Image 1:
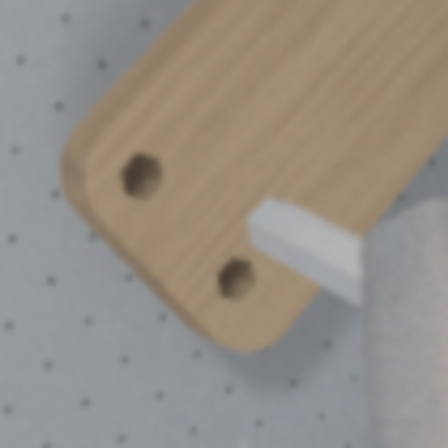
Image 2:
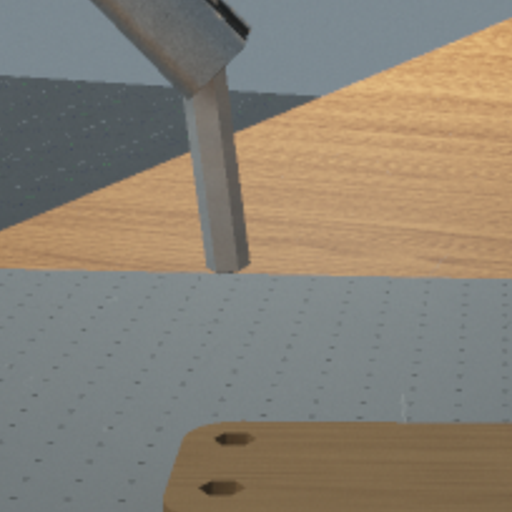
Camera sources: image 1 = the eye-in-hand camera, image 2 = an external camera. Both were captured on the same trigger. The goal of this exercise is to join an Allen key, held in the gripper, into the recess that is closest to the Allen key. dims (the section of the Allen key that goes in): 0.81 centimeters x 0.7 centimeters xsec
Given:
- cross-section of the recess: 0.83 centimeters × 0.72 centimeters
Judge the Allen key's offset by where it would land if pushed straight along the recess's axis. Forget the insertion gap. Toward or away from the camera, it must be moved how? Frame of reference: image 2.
Away from the camera
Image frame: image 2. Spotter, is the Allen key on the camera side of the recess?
Yes
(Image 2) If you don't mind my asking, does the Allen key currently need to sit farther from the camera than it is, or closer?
farther
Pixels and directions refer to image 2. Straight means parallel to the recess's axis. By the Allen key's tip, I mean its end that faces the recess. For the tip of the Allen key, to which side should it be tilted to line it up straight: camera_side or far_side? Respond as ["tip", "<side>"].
["tip", "camera_side"]
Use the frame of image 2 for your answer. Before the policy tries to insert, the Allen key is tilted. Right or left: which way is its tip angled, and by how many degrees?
Right, 6 degrees
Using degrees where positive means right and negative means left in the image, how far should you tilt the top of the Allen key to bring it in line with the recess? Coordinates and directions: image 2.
6°
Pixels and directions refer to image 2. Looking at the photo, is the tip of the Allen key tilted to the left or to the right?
To the right.
